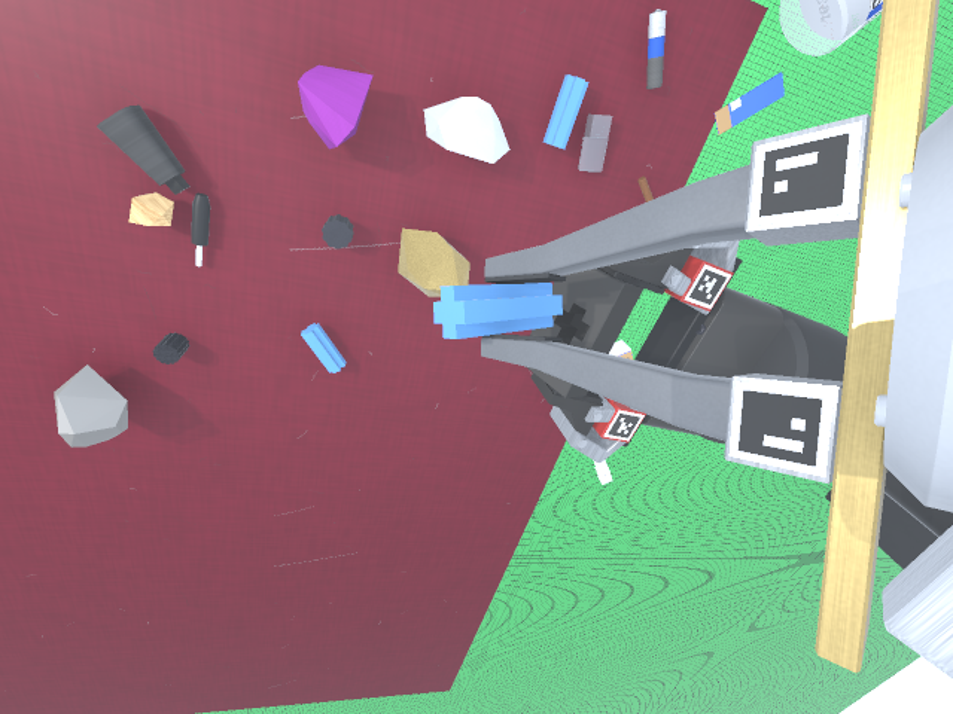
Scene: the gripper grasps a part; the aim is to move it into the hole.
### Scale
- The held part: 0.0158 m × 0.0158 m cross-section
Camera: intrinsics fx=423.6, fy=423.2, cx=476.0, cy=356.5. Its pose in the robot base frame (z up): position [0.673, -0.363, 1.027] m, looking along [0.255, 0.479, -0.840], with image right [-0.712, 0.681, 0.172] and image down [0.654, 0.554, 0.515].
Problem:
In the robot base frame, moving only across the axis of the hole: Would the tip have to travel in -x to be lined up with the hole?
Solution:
No
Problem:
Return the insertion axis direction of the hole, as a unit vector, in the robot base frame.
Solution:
[-0.34, 0.82, -0.46]
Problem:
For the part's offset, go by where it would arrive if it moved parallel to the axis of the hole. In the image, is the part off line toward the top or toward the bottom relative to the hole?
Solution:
Toward the top
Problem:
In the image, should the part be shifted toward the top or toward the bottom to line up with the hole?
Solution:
Toward the bottom
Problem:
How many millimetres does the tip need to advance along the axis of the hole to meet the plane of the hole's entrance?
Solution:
21 mm
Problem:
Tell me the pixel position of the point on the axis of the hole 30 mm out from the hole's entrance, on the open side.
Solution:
[522, 320]
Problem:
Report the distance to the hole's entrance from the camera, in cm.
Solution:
17.6 cm
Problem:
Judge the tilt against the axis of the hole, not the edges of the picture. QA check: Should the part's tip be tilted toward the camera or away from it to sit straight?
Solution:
The tip should be tilted 3° away from the camera.
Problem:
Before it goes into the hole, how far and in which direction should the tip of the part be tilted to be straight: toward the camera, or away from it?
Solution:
3° away from the camera
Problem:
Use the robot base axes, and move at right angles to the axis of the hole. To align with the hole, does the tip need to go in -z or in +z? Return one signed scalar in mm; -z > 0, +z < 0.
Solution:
-1
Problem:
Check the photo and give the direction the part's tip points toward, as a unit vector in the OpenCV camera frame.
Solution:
[0.77, -0.13, 0.62]
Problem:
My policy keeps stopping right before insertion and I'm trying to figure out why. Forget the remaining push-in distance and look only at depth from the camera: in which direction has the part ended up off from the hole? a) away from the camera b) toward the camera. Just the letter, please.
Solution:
b
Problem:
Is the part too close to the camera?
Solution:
Yes.
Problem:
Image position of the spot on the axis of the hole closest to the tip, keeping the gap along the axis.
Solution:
[539, 321]
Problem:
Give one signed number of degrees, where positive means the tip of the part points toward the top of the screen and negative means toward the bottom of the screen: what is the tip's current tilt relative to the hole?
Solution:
8
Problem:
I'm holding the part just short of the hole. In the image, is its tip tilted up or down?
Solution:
Up
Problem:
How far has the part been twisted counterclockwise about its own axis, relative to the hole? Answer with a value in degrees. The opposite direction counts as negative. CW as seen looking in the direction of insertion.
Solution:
+26
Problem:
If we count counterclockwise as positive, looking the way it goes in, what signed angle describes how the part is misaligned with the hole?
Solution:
26°
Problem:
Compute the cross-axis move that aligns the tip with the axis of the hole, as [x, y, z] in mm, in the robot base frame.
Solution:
[5.8, 3.0, 1.0]
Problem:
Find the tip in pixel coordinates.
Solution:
[545, 304]
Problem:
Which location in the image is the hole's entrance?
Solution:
[571, 324]
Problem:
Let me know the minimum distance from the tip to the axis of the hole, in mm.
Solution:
7
